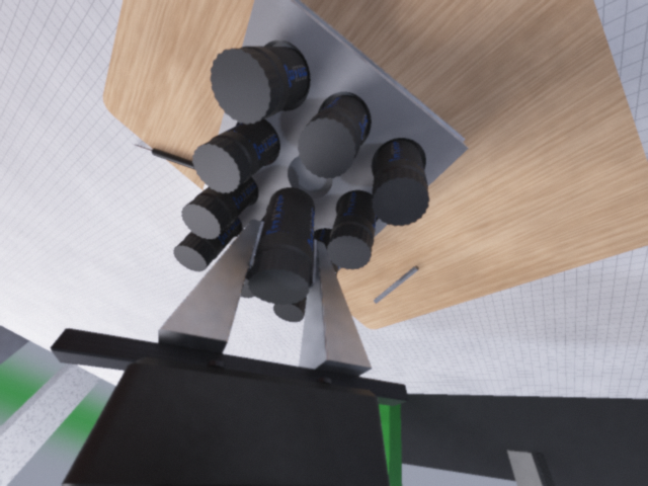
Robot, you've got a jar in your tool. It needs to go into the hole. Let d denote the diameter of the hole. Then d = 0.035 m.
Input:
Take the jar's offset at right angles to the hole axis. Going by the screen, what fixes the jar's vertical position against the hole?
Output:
Bring it higher

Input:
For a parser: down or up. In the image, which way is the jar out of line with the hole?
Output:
down

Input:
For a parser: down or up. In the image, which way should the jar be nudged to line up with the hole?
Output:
up

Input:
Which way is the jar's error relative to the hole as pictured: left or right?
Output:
Left

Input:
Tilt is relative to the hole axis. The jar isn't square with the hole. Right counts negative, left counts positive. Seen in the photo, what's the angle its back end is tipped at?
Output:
-12°

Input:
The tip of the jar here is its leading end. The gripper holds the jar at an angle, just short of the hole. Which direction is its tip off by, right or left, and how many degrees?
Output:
Left, 12 degrees

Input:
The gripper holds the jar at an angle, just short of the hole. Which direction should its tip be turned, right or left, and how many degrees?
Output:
Right, 12 degrees

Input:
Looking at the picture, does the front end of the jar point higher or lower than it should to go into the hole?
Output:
higher
